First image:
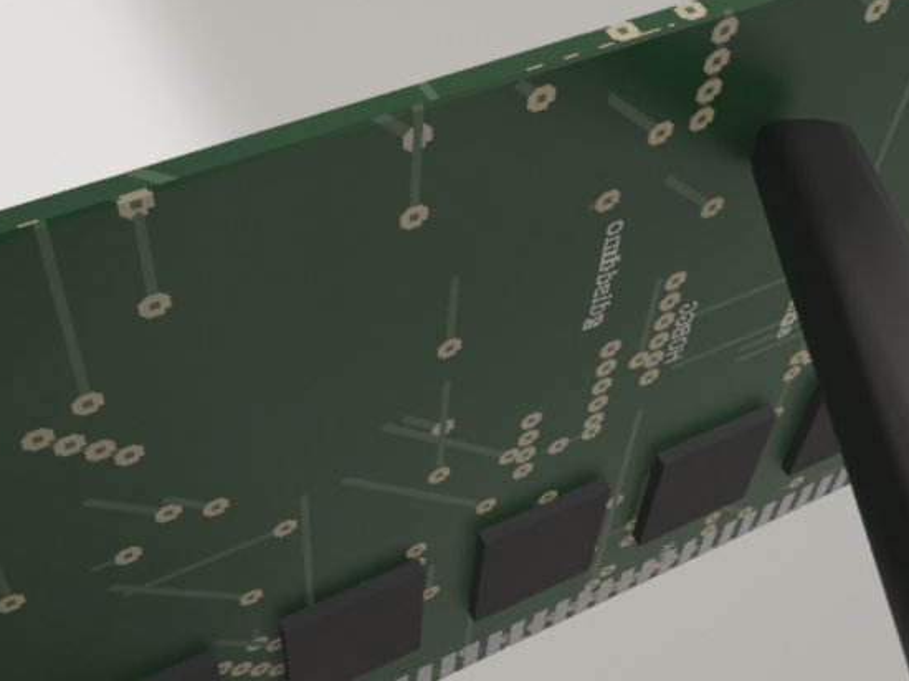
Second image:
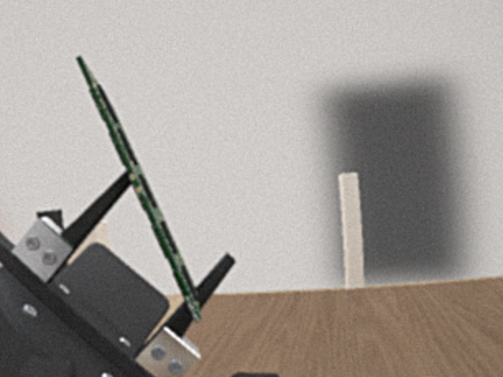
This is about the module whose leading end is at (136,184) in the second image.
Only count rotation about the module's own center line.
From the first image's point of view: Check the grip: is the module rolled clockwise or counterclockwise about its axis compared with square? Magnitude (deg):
24.6° counterclockwise
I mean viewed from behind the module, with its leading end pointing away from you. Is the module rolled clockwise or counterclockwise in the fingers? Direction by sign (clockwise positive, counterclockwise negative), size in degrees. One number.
-24.6
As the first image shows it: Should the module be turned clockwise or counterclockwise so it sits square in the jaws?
clockwise
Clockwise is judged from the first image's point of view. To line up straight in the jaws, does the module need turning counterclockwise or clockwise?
clockwise
